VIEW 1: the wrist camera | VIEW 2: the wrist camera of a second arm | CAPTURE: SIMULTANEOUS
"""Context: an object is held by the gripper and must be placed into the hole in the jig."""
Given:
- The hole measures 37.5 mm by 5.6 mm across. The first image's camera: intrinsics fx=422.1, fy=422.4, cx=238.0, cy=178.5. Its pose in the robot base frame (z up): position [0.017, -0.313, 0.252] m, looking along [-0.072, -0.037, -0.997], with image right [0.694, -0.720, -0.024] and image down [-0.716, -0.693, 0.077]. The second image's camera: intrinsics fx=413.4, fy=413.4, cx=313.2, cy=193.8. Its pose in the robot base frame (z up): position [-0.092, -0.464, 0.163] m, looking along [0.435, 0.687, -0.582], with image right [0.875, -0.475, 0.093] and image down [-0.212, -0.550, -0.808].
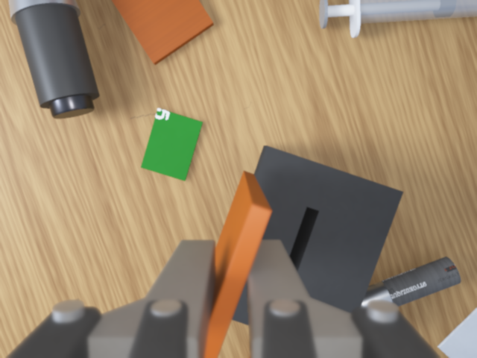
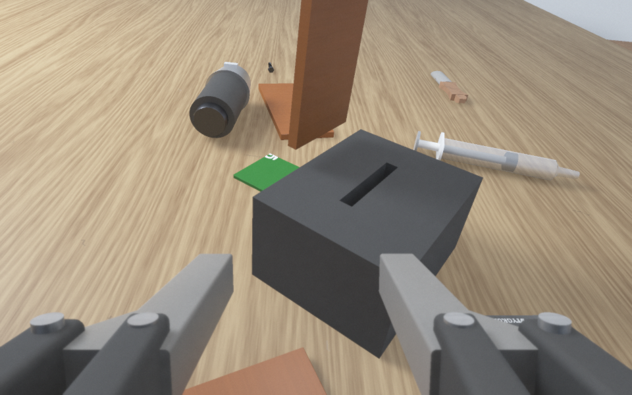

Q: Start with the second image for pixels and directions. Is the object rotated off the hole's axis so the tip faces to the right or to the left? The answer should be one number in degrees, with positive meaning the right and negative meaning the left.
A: -2
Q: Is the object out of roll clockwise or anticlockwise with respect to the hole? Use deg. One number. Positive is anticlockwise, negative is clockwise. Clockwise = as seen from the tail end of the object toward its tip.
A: -1
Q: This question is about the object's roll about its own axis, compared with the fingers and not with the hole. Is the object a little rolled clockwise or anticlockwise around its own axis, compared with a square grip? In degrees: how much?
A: Clockwise, 20 degrees
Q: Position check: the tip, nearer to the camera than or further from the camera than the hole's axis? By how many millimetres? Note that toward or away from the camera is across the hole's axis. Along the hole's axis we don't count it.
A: Further, 21.2 mm
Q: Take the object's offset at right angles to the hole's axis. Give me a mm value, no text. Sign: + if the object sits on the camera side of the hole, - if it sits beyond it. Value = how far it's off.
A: -21.2
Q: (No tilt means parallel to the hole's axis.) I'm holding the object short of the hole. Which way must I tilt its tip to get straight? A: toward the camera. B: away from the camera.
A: A
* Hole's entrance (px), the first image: (298, 249)
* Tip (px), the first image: (233, 213)
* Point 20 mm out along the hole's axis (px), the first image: (304, 262)
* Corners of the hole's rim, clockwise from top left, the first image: (306, 206), (319, 210), (290, 292), (278, 288)
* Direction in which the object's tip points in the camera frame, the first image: [-0.01, -0.10, 1.00]
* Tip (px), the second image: (318, 133)
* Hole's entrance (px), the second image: (370, 182)
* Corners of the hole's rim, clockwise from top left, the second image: (339, 200), (386, 162), (398, 167), (351, 206)
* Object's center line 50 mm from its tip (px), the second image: (336, 11)
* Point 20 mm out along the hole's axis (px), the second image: (380, 137)
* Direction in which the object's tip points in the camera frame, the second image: [-0.12, 0.79, 0.61]
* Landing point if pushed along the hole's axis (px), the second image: (317, 148)
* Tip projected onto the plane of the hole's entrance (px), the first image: (234, 210)
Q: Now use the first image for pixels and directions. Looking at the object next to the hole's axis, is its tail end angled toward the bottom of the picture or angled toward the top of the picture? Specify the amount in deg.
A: Down, 1 degree
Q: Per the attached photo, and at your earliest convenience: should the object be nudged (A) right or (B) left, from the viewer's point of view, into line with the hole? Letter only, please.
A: A
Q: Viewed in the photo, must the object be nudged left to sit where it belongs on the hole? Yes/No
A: No
